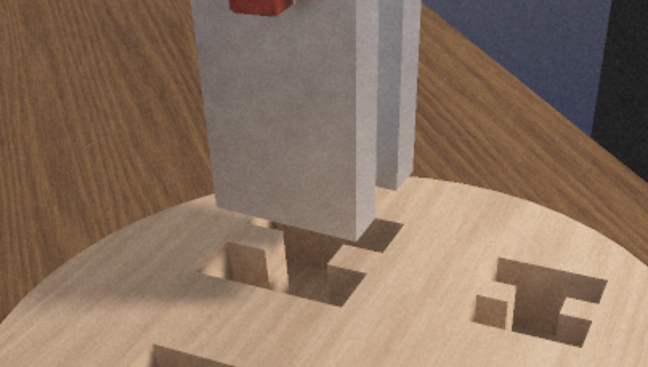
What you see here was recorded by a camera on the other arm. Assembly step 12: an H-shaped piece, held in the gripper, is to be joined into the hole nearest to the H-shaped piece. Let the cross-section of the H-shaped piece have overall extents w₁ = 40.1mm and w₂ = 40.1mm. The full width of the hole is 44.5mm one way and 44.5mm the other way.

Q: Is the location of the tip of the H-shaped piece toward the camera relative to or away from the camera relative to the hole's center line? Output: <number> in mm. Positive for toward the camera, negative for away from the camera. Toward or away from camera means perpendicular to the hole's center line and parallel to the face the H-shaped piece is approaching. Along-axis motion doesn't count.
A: 0.6

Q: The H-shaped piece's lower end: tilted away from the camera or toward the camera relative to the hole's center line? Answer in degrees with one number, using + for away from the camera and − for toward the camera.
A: 1

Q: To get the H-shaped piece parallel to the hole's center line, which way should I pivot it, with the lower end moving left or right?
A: right

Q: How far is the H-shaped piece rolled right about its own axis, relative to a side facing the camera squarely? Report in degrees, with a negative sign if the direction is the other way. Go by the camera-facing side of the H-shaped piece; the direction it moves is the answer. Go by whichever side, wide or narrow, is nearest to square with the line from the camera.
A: -26
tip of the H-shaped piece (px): (318,188)
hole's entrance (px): (304,247)
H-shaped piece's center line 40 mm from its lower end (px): (313,41)
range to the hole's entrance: 25.2 cm
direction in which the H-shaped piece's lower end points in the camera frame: [-0.03, 0.74, 0.67]

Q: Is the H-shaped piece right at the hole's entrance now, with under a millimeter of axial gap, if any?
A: no
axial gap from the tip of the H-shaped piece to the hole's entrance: 18.9 mm
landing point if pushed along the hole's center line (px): (322,247)
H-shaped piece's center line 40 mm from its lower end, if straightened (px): (306,40)
